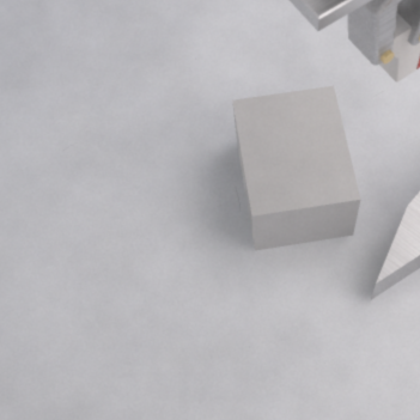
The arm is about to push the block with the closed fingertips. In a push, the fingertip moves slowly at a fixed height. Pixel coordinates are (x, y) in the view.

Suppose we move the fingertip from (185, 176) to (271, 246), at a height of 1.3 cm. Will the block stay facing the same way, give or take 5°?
No
